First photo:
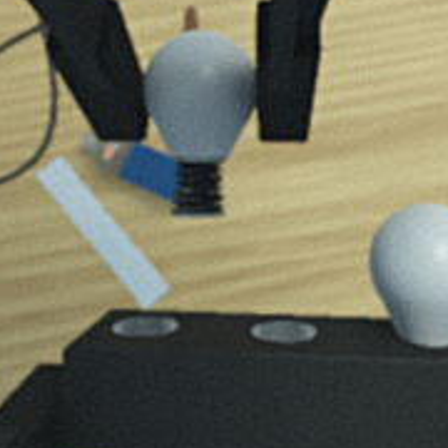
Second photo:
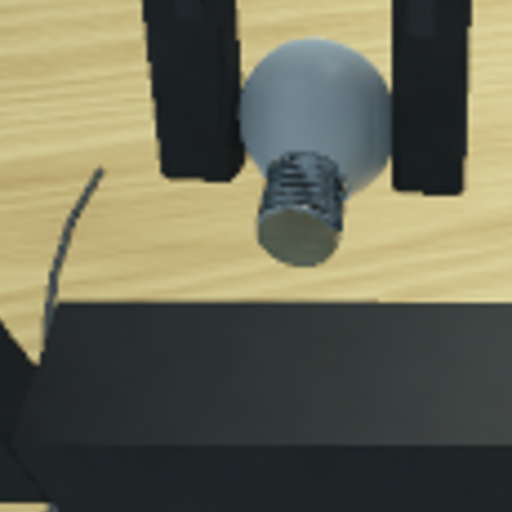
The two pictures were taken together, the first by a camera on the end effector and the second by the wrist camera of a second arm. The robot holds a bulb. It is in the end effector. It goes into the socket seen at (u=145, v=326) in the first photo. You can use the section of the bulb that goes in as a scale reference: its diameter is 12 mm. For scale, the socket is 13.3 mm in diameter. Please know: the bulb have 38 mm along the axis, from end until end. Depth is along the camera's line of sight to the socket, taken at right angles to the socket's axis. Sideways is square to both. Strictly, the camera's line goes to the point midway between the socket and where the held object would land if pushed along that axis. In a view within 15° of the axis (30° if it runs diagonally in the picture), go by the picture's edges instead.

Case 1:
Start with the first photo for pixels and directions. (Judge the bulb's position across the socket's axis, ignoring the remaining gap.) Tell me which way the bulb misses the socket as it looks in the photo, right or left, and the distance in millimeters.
Right, 10.4 millimeters
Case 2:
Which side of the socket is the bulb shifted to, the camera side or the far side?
The camera side, 2.7 mm.
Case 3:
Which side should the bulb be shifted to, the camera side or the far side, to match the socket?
The far side, 2.7 mm.
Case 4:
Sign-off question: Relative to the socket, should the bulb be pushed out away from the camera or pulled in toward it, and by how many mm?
Out away from the camera, 2.7 mm
